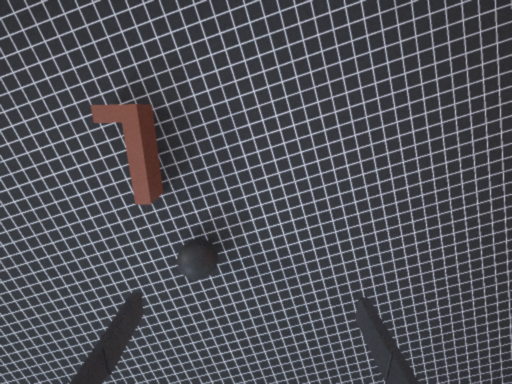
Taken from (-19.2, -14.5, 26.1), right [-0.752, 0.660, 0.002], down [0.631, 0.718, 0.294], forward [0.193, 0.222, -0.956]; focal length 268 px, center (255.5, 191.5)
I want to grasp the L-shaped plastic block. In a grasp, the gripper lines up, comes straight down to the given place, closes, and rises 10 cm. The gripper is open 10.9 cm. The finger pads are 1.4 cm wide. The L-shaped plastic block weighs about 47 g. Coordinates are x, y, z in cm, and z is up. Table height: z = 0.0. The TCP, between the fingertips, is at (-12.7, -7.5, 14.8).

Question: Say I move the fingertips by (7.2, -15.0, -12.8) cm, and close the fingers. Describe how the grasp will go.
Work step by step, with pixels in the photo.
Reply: Open fingertips: (19, 143) and (142, 147)
Their height above the table: 2.0 cm
Way in: a finger hits the L-shaped plastic block at (136, 141).
Answer: A finger hits the L-shaped plastic block on the way in.

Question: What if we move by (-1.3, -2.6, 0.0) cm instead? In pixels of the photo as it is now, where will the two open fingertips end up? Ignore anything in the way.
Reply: (120, 253) and (348, 259)

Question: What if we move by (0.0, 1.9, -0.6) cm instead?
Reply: (174, 317) and (373, 322)
